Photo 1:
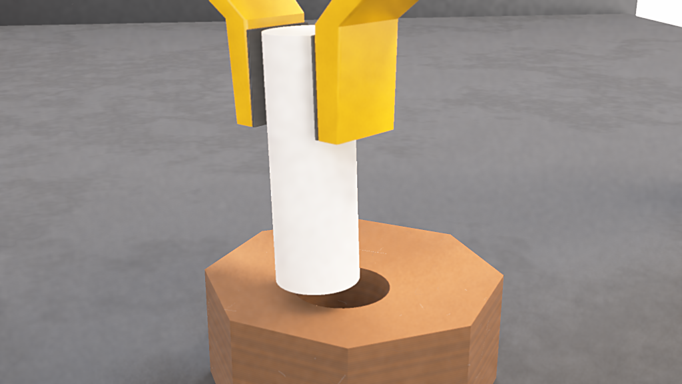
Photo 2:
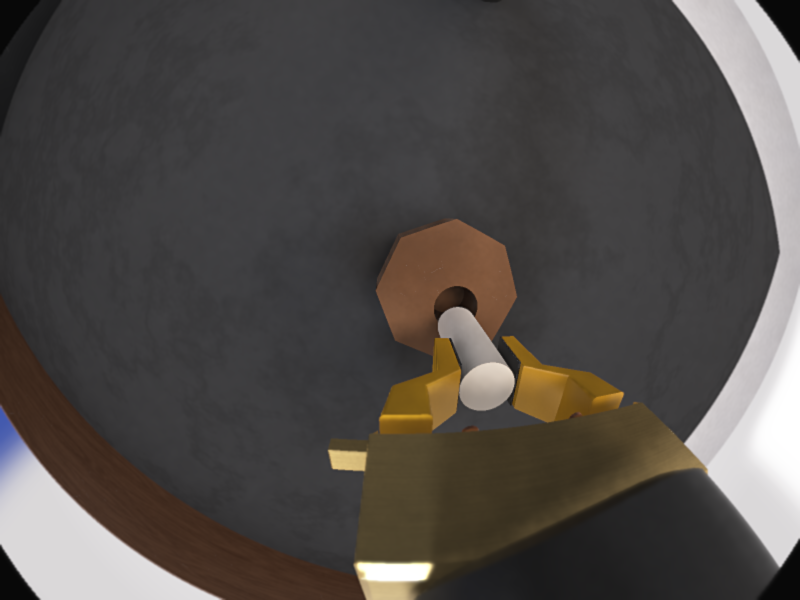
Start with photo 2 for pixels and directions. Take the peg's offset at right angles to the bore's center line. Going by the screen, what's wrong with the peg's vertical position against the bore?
It's low
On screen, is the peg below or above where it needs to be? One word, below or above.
below
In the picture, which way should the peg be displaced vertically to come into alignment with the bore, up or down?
Up
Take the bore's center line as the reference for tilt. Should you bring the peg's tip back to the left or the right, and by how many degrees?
The left, 2.4°
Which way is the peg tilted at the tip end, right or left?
Right
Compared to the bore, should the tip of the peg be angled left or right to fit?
Left.
